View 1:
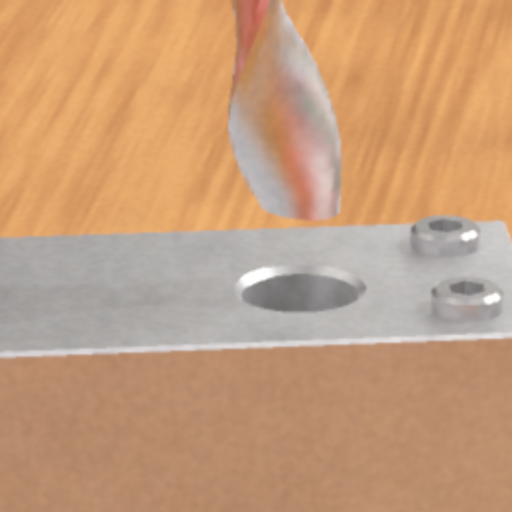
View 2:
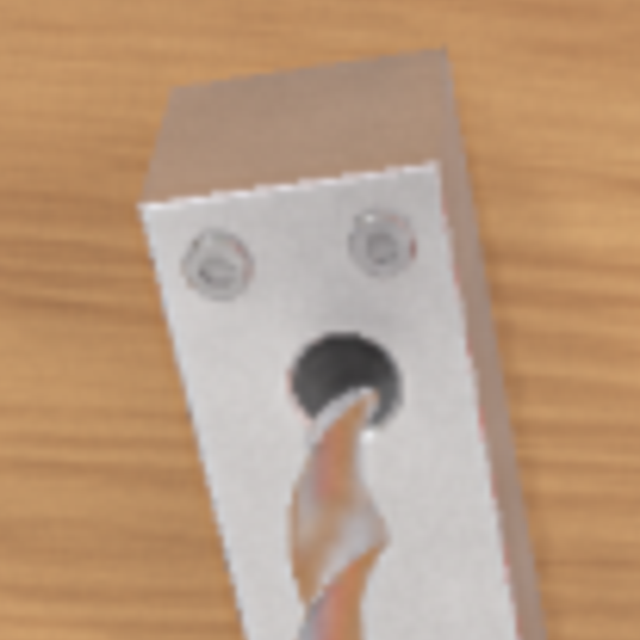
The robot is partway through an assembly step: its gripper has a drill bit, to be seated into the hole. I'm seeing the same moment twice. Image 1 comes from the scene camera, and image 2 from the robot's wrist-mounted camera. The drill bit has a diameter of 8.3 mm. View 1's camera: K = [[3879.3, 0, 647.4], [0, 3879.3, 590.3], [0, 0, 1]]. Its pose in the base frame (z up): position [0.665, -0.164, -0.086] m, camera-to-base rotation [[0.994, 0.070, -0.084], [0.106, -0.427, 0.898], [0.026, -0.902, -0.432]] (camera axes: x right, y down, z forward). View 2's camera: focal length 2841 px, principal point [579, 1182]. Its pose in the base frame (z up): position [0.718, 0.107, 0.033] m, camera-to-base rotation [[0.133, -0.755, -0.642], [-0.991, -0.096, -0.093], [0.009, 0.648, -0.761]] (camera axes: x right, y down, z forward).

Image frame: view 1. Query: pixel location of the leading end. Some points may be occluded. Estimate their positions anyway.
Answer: [299, 207]

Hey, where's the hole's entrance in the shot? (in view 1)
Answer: [300, 288]

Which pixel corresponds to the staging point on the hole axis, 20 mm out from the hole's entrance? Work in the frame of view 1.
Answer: [296, 38]

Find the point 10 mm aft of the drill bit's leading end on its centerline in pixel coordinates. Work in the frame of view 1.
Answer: [273, 85]

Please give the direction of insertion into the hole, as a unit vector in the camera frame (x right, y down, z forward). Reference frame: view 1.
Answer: [-0.03, 0.90, 0.43]

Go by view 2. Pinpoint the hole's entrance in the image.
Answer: [345, 387]

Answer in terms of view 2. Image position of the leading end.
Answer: [340, 421]

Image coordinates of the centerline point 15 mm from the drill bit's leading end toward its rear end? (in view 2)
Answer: [339, 533]

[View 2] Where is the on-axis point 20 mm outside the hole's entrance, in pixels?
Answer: [331, 495]

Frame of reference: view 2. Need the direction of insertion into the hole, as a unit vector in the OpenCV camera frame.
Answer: [-0.01, -0.65, 0.76]

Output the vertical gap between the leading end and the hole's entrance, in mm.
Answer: 6.6

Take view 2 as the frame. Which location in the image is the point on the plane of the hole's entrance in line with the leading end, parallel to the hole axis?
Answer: [345, 387]

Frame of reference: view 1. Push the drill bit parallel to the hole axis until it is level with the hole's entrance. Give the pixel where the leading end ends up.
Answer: [300, 288]
